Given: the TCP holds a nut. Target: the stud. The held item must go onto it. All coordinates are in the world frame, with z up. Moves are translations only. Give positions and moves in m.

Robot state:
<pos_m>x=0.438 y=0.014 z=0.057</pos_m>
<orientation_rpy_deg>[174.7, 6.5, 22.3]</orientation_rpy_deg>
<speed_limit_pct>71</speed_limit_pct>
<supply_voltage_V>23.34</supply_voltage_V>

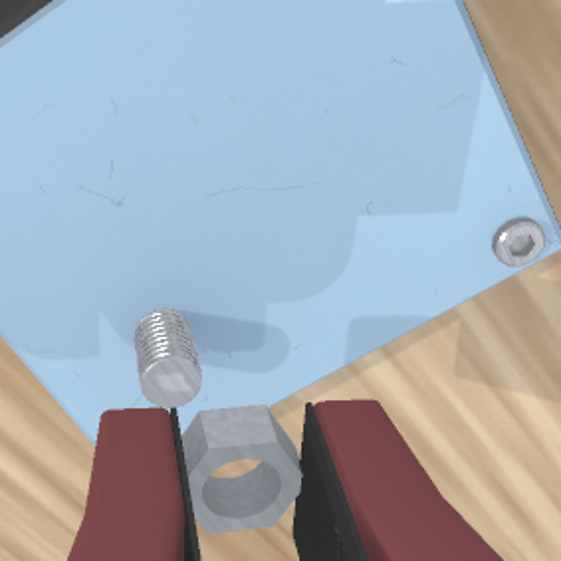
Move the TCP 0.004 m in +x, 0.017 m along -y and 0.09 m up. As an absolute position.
x=0.442 y=-0.003 z=0.147
